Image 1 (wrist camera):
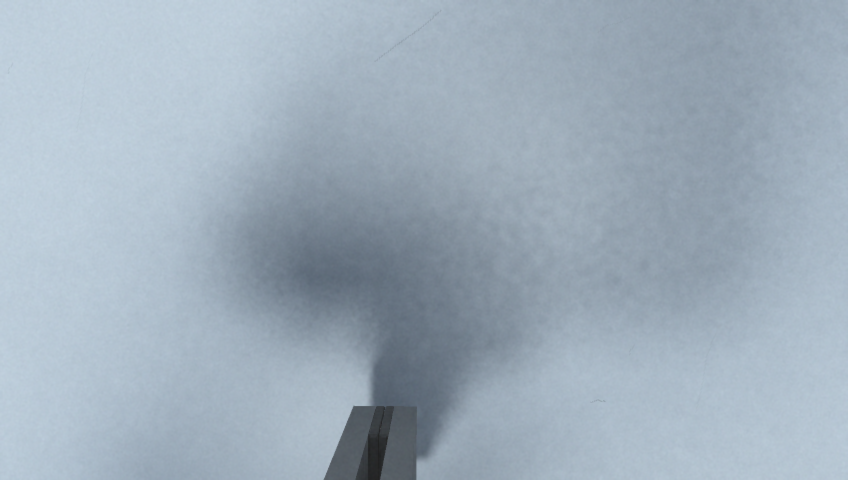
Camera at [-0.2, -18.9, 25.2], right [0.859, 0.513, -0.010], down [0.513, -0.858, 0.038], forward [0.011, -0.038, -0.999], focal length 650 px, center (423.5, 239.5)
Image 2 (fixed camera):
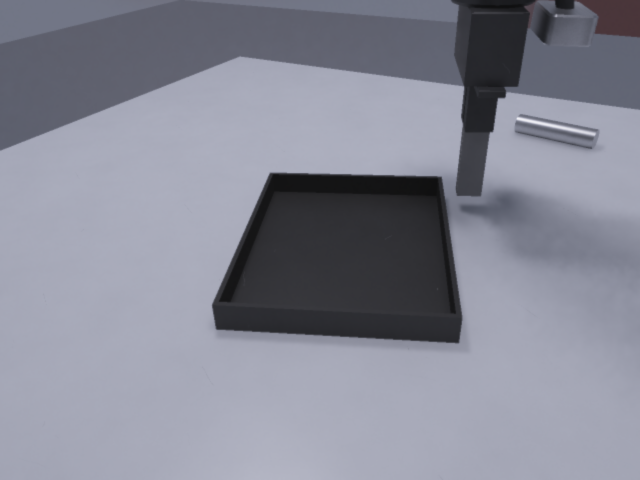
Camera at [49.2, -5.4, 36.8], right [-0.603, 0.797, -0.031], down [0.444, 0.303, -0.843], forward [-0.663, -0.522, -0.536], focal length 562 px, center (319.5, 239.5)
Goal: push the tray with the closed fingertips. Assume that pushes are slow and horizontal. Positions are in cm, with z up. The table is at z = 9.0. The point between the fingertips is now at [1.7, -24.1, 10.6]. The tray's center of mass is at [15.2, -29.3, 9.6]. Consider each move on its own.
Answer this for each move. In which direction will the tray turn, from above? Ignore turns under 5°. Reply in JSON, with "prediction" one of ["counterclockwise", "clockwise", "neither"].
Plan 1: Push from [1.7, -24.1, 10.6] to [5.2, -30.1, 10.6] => {"prediction": "counterclockwise"}
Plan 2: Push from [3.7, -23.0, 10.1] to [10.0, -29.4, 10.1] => {"prediction": "counterclockwise"}
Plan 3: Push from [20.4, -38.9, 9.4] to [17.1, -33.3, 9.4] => {"prediction": "neither"}
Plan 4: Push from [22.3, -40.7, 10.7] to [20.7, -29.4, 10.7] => {"prediction": "counterclockwise"}
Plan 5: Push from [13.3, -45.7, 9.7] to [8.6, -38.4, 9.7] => {"prediction": "clockwise"}
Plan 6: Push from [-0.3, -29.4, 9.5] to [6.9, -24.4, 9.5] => {"prediction": "clockwise"}
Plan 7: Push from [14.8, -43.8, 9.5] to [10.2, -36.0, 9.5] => {"prediction": "clockwise"}
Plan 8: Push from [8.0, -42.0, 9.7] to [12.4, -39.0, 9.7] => {"prediction": "counterclockwise"}
